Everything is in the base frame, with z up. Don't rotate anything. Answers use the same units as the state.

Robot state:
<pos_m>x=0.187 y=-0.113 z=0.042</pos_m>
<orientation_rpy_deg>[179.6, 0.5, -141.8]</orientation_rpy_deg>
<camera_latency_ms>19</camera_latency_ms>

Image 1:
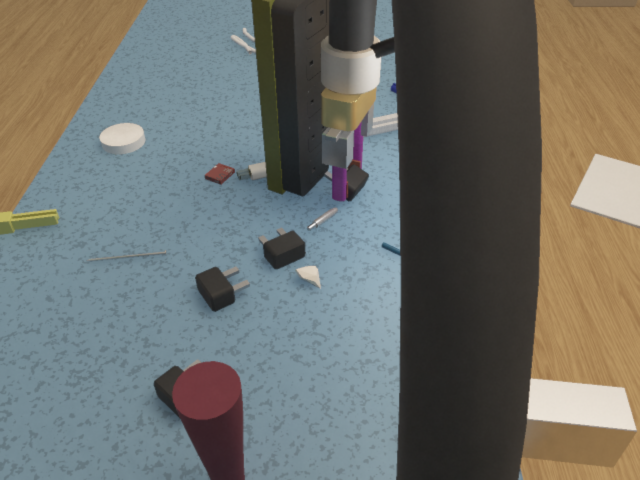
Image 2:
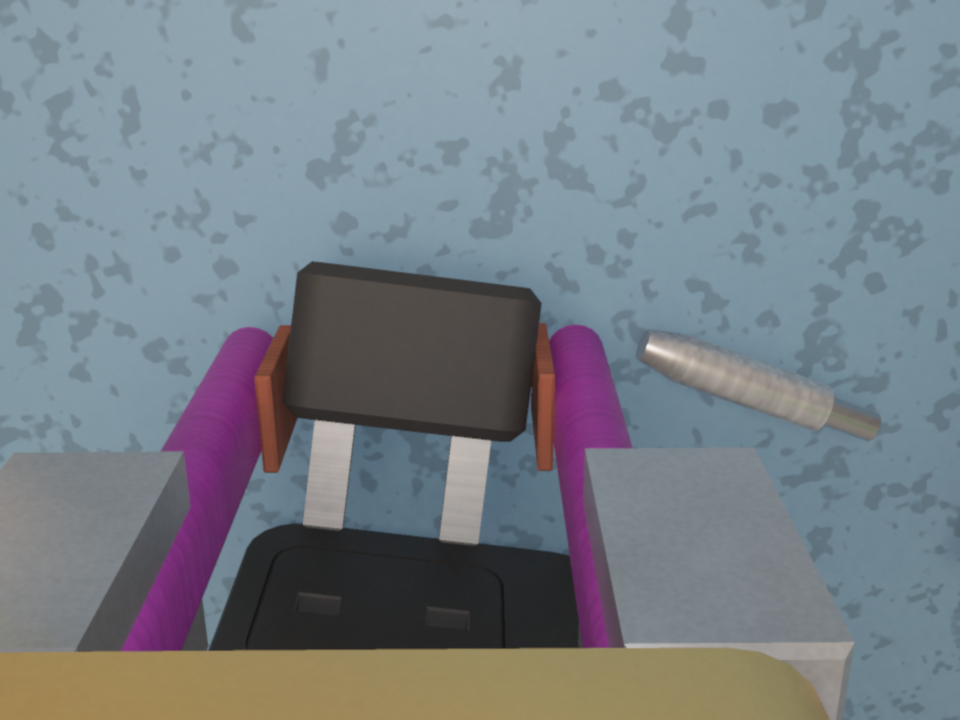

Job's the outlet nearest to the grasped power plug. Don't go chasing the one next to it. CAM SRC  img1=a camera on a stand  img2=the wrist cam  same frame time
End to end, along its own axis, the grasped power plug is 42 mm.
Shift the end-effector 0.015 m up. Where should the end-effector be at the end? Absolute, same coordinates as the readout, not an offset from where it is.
x=0.187 y=-0.113 z=0.057
